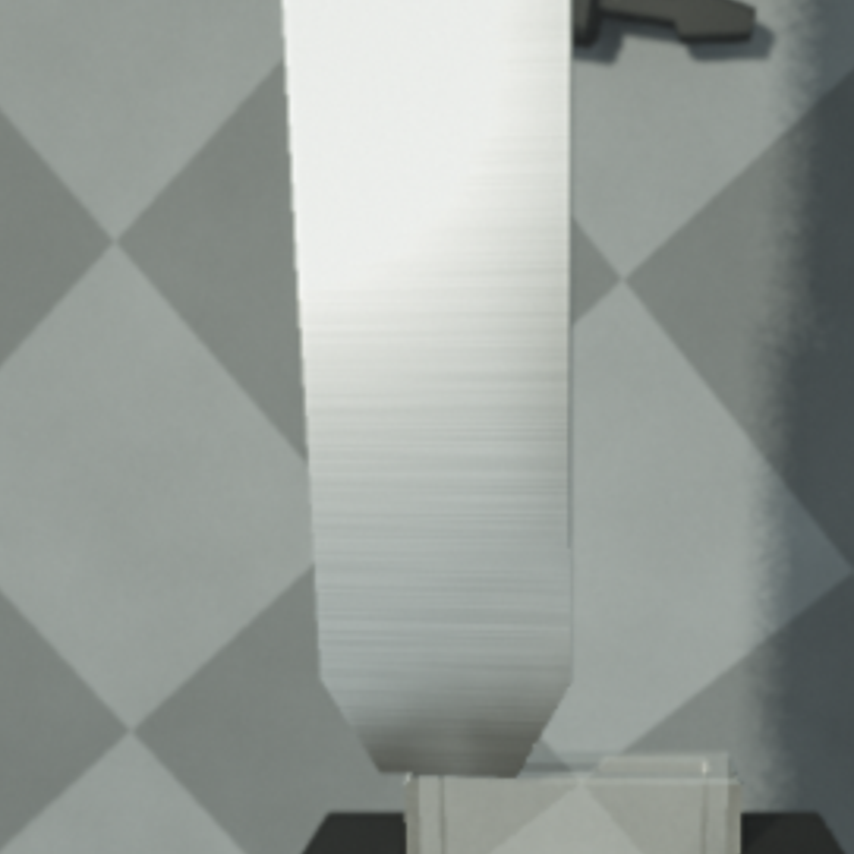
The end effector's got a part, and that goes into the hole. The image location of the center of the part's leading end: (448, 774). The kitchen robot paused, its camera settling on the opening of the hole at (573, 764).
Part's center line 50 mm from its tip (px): (430, 115)
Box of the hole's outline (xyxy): [438, 757, 708, 771]
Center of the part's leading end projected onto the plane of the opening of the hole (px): (448, 783)
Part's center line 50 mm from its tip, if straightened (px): (430, 115)
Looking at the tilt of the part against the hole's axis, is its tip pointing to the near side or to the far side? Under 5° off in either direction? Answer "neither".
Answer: neither
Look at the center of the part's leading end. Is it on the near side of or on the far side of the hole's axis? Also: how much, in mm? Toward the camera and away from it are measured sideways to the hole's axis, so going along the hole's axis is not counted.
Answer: Near side, 6 mm
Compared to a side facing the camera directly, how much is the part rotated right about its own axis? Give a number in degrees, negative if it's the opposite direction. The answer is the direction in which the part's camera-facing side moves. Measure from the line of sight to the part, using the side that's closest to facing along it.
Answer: -14
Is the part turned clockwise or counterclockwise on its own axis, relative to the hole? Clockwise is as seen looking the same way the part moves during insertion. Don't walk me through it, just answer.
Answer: Clockwise
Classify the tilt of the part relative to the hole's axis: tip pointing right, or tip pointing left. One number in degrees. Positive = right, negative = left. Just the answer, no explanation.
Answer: 0
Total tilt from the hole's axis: 0°
